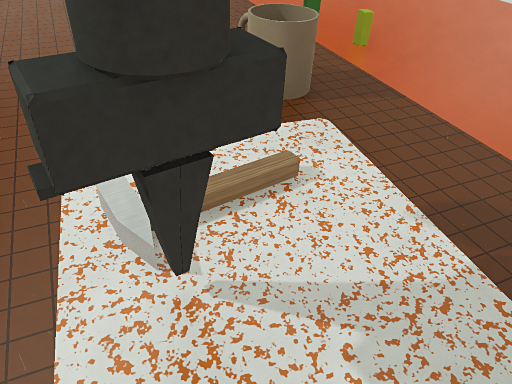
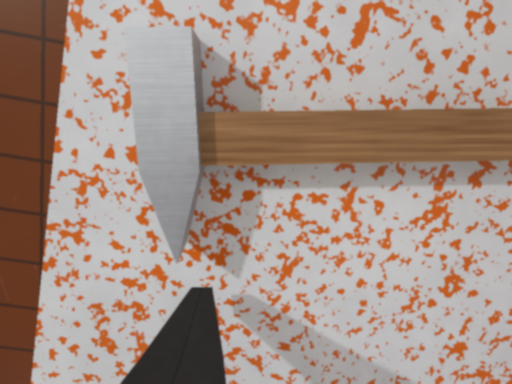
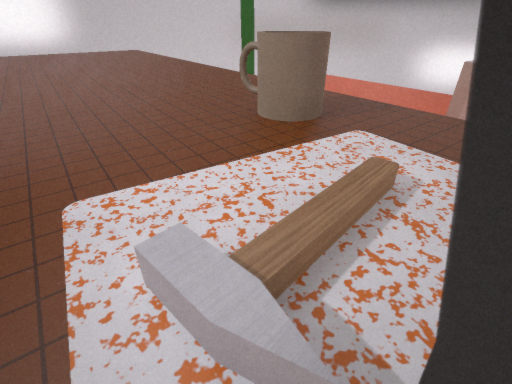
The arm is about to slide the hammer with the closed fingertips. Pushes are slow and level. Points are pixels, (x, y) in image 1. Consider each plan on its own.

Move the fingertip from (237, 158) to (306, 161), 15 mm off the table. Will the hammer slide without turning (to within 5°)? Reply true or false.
false

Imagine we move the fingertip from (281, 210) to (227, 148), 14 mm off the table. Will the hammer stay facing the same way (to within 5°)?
No

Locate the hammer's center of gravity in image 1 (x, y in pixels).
(138, 212)

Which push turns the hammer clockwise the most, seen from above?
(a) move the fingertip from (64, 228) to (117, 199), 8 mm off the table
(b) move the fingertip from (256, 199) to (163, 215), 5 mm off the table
(a)

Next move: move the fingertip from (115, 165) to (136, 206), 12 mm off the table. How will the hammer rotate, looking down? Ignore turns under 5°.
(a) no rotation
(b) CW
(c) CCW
a

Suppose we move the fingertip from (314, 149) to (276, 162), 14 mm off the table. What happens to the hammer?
It slides along with almost no turn.

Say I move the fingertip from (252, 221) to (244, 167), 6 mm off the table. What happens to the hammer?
It slides, and turns counterclockwise by about 15° (seen from above).

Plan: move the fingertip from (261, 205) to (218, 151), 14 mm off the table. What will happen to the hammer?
It slides, and turns counterclockwise by about 35° (seen from above).

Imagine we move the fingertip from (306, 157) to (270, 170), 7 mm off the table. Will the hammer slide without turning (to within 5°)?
Yes

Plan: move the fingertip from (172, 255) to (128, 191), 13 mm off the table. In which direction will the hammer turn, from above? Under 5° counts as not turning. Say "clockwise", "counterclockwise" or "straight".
counterclockwise
